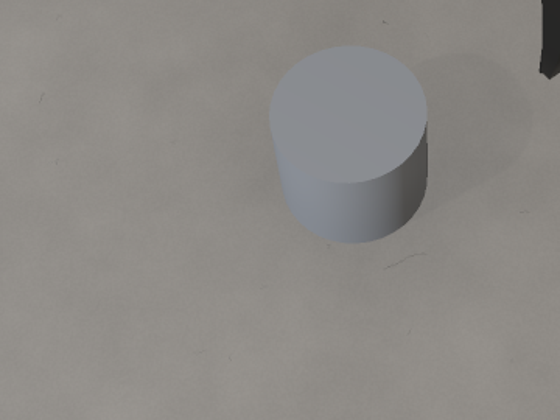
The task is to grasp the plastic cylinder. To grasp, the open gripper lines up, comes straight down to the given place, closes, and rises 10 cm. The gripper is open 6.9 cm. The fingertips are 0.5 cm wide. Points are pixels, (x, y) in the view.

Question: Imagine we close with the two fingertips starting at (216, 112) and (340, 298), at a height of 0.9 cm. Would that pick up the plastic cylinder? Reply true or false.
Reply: false
